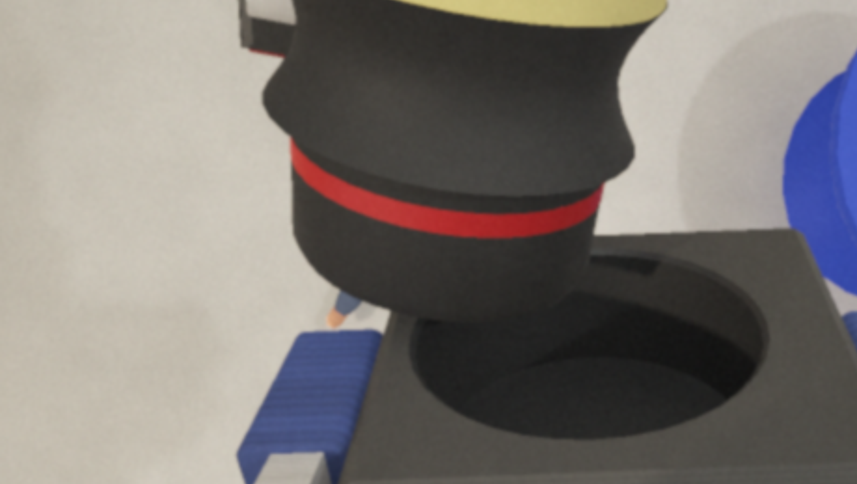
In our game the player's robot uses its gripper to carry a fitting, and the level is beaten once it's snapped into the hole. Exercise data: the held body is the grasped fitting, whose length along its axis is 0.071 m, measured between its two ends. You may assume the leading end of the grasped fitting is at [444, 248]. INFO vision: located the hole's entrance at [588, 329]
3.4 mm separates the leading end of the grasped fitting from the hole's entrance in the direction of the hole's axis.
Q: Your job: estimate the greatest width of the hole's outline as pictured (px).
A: 349

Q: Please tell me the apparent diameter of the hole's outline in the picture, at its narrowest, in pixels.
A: 184

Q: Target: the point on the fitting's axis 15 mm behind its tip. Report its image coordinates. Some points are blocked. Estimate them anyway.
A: [456, 113]

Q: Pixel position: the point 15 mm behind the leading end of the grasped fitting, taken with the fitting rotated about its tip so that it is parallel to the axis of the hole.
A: [424, 111]

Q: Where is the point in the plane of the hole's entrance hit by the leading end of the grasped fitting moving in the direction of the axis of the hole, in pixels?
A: [448, 275]

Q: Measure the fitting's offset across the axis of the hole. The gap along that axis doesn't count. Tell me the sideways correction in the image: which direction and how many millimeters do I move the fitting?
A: Right, 14 mm

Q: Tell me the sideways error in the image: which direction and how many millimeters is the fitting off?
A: Left, 14 mm

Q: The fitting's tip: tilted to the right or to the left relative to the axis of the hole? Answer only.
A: left

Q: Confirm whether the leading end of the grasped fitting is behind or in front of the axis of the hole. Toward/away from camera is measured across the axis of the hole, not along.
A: behind

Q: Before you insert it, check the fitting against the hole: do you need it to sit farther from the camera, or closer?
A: Closer

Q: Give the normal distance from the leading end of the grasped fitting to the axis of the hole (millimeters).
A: 20
